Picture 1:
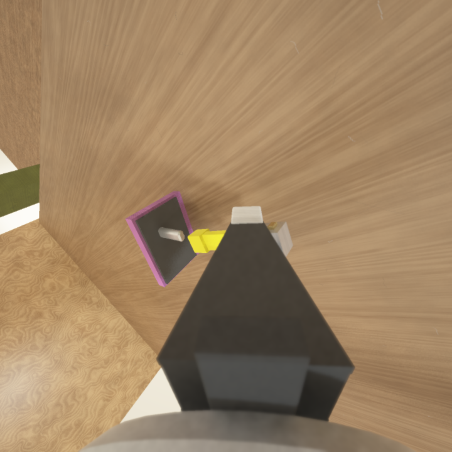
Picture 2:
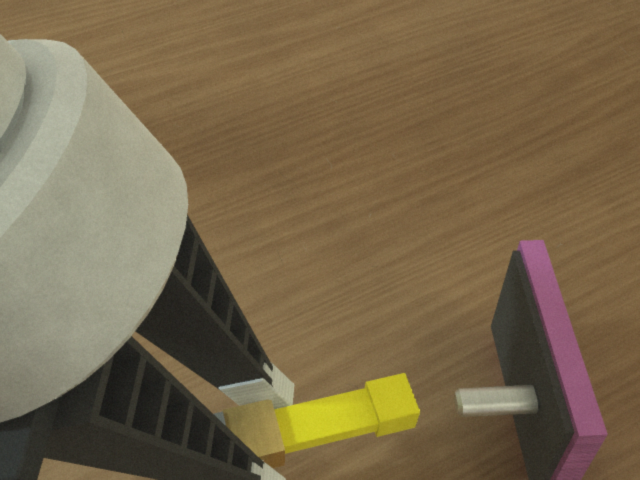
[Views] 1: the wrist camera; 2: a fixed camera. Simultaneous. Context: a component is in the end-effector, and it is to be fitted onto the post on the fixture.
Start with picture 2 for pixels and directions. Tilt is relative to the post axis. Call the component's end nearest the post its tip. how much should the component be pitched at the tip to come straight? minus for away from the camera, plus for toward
+7°
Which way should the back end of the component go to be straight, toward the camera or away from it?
Away from the camera, by 7°.
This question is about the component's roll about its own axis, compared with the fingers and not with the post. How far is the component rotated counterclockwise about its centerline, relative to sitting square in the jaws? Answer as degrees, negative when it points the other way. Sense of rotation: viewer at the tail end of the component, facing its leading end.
1
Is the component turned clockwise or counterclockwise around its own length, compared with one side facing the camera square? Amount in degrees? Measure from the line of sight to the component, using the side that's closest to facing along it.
Counterclockwise, 24 degrees
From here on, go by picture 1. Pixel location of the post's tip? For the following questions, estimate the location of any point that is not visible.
[182, 236]
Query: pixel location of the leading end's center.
[195, 241]
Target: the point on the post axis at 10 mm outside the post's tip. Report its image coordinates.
[190, 237]
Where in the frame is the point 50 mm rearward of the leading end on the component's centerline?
[242, 240]
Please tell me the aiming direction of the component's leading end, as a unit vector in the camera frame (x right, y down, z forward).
[-0.76, 0.07, 0.65]
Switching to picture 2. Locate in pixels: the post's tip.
[456, 402]
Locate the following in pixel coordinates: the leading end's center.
[410, 400]
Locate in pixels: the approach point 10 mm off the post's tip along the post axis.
[428, 404]
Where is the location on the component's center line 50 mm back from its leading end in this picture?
[275, 432]
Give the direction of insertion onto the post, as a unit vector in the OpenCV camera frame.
[1.00, -0.04, 0.05]
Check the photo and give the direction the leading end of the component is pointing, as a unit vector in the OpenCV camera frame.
[0.96, -0.18, 0.20]
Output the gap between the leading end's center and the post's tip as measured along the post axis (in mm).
16 mm
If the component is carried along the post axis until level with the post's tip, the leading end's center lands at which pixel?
[455, 397]
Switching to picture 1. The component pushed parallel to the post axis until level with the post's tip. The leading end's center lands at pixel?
[182, 238]
